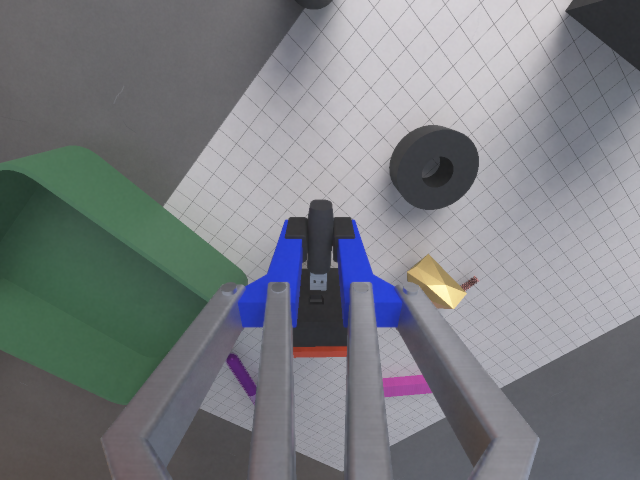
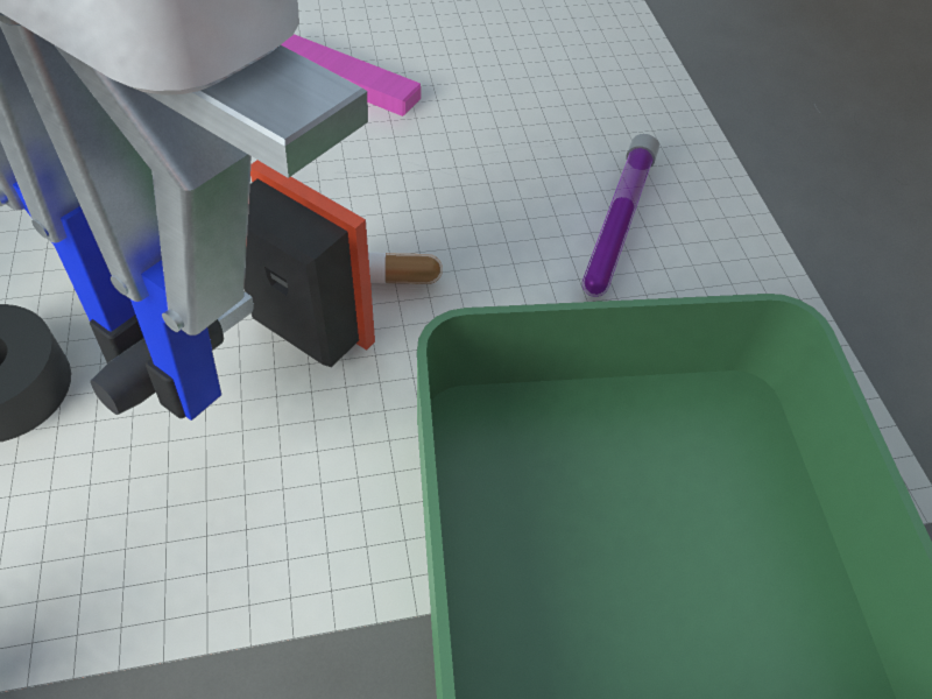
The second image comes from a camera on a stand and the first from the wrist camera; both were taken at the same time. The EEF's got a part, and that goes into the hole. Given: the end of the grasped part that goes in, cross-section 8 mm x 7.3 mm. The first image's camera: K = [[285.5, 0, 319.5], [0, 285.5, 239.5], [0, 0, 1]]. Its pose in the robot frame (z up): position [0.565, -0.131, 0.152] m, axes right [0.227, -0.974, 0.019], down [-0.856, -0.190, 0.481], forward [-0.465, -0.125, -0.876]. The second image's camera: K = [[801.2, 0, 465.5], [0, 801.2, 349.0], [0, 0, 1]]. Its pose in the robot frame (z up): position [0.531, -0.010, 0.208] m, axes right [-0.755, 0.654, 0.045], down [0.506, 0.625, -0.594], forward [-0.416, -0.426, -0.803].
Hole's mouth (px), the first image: (316, 299)
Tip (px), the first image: (318, 285)
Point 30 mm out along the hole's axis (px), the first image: (315, 251)
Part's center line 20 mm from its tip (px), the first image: (319, 253)
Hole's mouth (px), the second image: (277, 282)
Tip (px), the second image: (243, 298)
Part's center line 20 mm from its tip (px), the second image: (185, 339)
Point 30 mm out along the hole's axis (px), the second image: (197, 349)
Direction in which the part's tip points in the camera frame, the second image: [0.61, -0.58, 0.55]
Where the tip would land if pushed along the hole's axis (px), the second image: (273, 274)
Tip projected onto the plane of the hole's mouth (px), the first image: (318, 302)

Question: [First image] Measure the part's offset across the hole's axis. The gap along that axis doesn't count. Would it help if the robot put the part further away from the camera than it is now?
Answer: Yes

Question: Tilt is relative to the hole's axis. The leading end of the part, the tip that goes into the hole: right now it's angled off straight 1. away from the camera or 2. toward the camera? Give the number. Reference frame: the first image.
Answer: 1

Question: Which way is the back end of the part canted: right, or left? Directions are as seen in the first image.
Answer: It's canted right.

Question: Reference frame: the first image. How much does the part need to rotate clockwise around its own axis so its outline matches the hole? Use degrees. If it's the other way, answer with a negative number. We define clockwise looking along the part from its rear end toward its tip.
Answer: -1.1

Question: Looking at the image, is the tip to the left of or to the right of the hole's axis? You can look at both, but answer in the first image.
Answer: Right

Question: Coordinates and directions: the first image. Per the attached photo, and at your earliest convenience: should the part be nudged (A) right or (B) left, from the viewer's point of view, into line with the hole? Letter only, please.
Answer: B
